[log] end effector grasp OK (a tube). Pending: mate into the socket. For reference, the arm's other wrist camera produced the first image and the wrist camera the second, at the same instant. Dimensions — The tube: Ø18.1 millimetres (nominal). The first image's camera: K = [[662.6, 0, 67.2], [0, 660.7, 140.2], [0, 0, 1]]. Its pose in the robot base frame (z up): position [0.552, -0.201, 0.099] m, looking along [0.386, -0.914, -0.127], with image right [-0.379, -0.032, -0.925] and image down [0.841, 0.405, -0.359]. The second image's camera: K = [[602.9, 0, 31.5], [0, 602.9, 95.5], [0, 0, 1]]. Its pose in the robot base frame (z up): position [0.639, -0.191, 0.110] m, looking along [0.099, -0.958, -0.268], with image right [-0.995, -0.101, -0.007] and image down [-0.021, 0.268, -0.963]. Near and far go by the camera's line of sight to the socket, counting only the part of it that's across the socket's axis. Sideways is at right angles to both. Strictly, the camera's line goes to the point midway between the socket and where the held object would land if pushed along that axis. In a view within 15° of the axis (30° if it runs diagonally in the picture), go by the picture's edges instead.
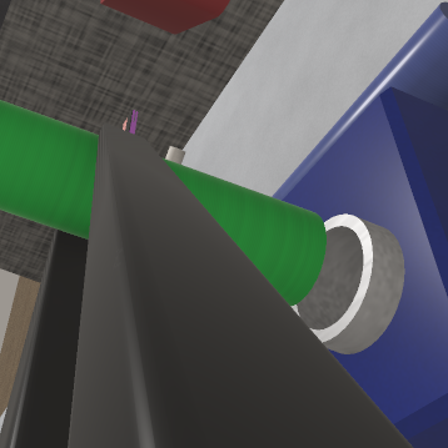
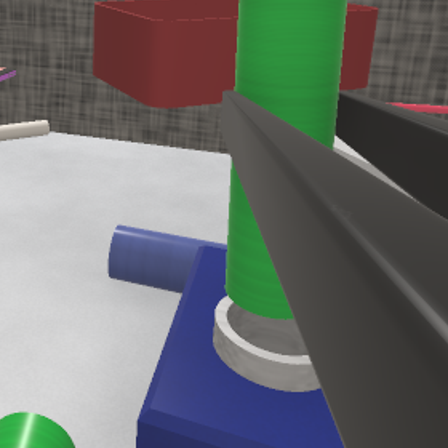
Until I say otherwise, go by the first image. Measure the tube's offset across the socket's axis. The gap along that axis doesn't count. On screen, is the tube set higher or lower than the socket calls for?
higher

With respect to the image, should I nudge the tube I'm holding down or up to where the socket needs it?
down

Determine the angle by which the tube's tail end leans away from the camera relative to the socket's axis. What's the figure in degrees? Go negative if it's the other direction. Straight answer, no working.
1

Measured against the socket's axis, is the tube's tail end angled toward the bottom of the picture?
yes

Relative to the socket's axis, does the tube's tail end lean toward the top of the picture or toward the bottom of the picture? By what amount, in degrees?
down, 2°

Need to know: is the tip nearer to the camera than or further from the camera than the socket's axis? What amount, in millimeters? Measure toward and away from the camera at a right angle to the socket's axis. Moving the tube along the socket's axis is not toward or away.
further, 3.6 mm

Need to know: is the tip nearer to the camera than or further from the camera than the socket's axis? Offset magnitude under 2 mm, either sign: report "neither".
further
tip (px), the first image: (297, 258)
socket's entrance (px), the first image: (327, 276)
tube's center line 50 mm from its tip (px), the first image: (40, 168)
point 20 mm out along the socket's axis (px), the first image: (227, 238)
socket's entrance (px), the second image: (276, 323)
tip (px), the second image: (270, 292)
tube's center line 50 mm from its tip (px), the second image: (287, 55)
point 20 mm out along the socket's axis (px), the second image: (286, 234)
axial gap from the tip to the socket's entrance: 4.6 mm
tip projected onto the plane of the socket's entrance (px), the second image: (268, 312)
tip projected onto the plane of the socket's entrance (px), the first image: (319, 266)
